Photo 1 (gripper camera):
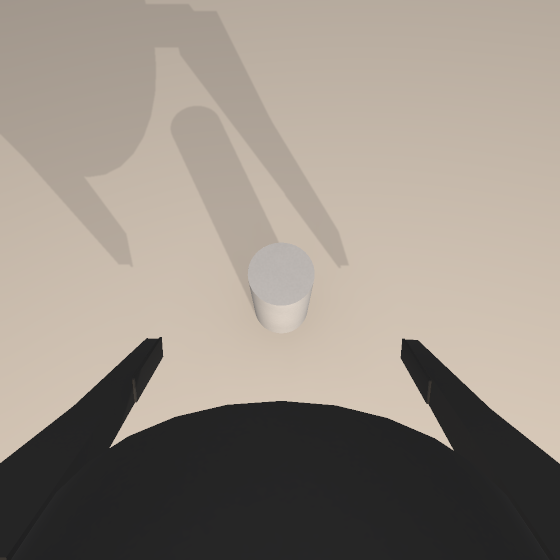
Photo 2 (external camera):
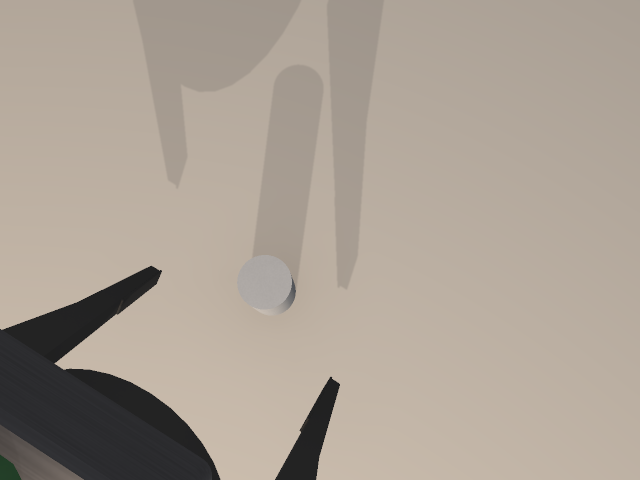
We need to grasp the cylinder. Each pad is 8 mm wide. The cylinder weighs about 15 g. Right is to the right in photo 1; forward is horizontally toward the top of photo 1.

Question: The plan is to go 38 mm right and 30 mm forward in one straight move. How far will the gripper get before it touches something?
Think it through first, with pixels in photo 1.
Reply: Path of the gripper's tip: (281, 347) to (382, 269)
Height above the table: 24 mm to 24 mm
After 41 mm, a finger hits the cylinder at (250, 280).
Answer: About 41 mm
